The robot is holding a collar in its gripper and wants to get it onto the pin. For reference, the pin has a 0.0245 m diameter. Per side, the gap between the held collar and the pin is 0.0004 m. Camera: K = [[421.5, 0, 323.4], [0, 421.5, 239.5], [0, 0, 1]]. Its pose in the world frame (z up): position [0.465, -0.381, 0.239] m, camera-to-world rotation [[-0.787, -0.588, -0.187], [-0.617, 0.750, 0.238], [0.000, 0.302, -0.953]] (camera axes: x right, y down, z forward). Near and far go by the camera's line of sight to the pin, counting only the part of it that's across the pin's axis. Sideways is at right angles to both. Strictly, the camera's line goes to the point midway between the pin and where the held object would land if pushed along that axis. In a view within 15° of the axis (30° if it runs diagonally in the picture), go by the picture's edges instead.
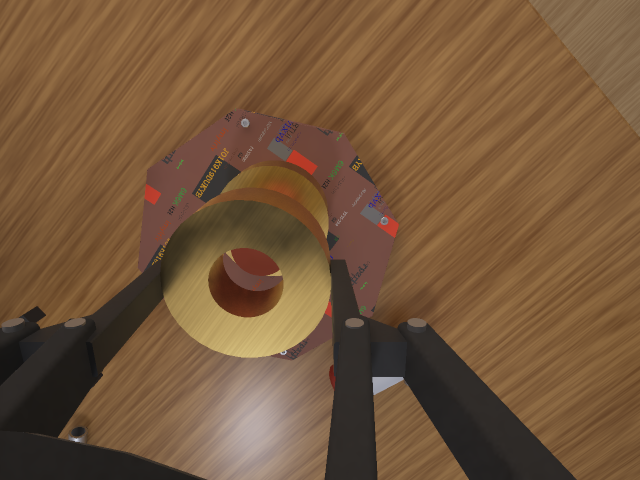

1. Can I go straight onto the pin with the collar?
Not yet. Move the collar 0.9 mm toward the camera. Then slide it straight on.
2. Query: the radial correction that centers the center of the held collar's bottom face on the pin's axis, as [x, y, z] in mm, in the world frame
[0.6, -0.7, 0.0]
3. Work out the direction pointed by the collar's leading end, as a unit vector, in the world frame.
[0.00, 0.00, -1.00]
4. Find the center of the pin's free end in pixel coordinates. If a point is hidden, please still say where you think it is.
(260, 248)
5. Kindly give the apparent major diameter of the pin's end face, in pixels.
60 px
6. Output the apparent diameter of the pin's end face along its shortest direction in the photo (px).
55 px
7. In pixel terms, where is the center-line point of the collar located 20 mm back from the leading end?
(246, 281)
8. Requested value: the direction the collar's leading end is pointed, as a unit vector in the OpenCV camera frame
[0.00, -0.30, 0.95]
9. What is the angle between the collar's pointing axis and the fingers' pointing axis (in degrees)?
0 degrees
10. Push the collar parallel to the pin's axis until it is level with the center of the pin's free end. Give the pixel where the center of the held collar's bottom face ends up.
(260, 250)
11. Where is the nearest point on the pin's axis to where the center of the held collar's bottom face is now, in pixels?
(255, 258)
